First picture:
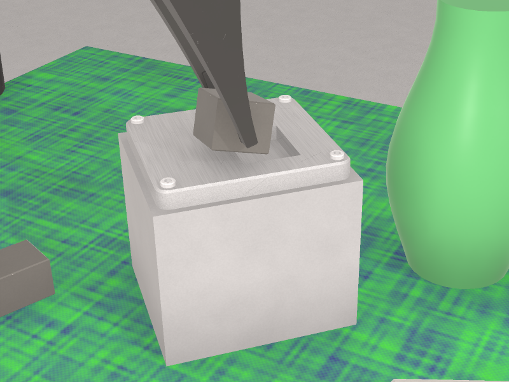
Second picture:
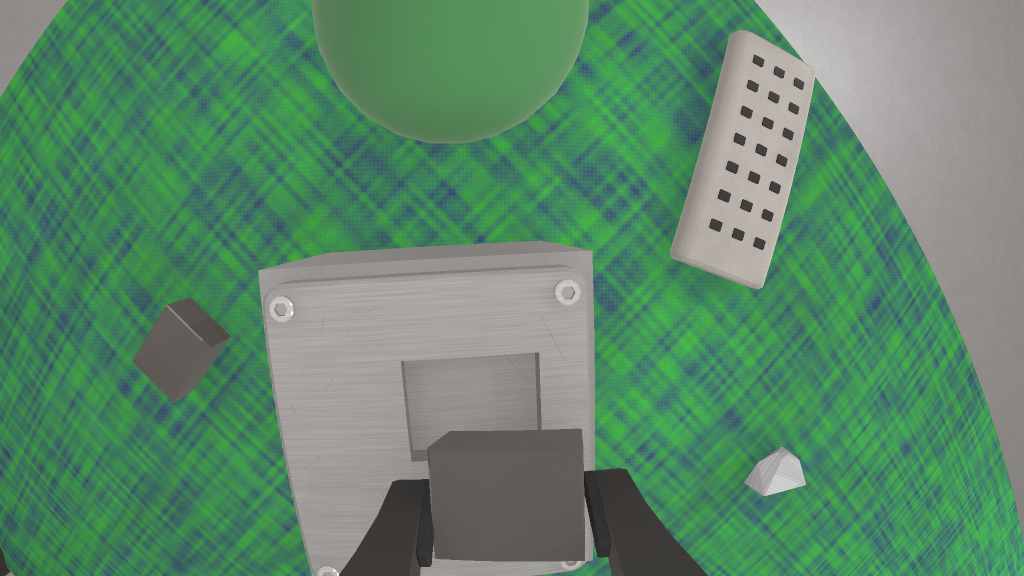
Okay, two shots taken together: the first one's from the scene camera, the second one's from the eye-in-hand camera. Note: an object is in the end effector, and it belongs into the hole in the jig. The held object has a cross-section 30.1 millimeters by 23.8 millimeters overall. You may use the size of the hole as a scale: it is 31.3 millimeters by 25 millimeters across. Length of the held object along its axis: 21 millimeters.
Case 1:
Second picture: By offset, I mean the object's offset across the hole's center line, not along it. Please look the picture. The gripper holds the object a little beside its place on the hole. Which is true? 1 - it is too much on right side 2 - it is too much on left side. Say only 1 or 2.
1
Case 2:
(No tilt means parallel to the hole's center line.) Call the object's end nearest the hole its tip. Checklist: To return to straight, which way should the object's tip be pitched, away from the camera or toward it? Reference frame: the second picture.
The tip should be pitched 14.7° toward the camera.
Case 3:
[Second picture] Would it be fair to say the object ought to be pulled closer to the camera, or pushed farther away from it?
pulled
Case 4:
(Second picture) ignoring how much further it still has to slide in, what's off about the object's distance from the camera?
it's too far
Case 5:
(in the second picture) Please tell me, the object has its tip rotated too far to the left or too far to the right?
Too far to the right.
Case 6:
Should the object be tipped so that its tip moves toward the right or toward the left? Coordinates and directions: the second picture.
Its tip should move toward the left.
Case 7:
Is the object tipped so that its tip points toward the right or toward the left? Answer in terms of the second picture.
Its tip points toward the right.
